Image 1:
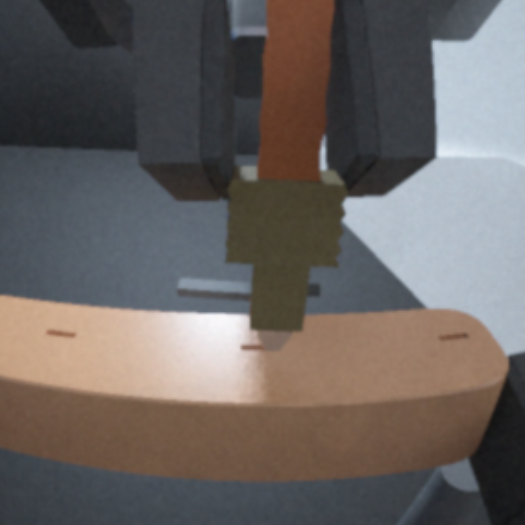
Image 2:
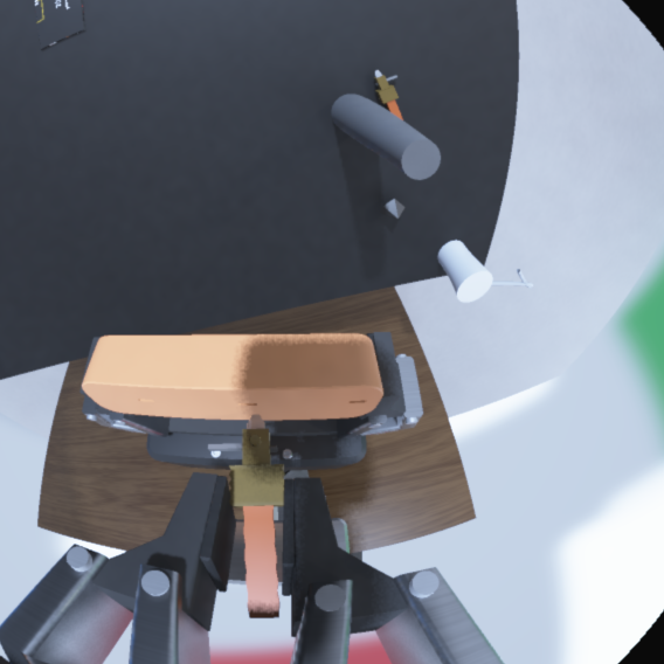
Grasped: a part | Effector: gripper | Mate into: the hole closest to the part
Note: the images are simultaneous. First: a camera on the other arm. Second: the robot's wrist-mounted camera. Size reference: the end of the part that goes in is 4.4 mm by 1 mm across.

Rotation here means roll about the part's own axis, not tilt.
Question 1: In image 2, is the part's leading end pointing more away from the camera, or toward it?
Away
